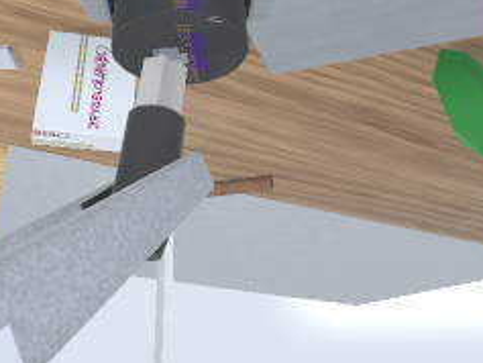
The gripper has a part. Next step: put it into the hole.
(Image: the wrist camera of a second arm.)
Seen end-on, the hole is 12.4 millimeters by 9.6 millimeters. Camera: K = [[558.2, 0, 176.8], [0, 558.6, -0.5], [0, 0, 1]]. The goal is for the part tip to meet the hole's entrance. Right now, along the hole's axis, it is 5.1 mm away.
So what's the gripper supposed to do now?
Swing the part's rear end 7° right, pivoting on its leading end. Twist it 23° clockwise, as seen from its rear end. Move the part 4.6 mm farther from the camera. Then push it straight in.

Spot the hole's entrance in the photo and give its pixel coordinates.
[167, 59]

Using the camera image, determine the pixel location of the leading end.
[165, 66]

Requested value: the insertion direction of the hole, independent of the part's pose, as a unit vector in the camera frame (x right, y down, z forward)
[0.00, -0.79, 0.61]

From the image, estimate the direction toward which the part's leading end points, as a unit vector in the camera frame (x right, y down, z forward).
[0.13, -0.80, 0.59]

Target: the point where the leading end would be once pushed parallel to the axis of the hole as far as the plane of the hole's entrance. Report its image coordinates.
[166, 51]

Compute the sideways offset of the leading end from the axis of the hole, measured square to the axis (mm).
4.6
